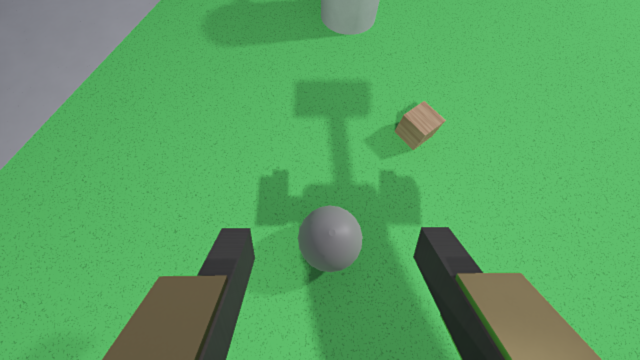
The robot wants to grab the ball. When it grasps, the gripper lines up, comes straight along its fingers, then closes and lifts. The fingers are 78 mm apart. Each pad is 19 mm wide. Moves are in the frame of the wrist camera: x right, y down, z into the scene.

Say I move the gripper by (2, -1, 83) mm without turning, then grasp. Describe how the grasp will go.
It's held firmly, and lifts cleanly.
